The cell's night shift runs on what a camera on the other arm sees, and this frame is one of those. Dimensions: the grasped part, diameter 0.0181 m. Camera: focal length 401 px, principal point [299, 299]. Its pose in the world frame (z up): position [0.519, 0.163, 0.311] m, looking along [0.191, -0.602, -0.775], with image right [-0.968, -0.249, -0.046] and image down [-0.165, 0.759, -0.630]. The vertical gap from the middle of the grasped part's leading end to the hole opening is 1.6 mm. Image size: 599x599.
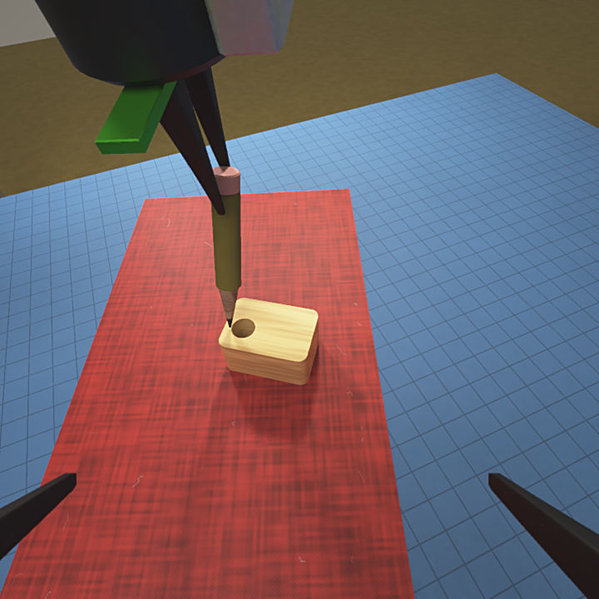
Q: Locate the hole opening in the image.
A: [243, 328]
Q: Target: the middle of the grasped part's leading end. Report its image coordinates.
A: [230, 326]
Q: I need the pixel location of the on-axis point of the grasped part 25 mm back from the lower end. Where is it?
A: [229, 301]
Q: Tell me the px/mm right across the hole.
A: 1.3
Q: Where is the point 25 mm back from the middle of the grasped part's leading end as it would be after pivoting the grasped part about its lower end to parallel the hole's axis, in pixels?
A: [223, 307]
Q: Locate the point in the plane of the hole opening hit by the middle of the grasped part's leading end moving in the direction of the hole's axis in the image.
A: [230, 328]
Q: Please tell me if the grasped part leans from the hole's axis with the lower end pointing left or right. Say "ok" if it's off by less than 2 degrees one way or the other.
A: Left
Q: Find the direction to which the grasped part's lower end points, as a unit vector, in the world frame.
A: [0.06, 0.27, -0.96]
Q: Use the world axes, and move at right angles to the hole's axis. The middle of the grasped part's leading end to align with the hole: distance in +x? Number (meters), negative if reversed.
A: -0.0098
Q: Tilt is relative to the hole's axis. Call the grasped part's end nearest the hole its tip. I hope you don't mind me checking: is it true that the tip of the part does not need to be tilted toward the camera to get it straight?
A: Yes
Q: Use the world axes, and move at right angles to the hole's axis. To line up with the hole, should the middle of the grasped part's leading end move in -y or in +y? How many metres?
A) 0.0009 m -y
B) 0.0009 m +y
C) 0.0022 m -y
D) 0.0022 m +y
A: C
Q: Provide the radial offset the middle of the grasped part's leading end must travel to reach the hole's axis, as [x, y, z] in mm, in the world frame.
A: [-9.8, -2.2, 0.0]
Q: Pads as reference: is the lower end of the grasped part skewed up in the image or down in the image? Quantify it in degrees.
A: Down, 23.5 degrees
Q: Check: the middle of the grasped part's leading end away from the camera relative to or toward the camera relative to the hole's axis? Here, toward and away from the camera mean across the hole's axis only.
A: Away
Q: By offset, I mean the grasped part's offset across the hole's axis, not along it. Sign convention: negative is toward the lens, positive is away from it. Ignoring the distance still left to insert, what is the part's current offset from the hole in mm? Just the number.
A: 3.5
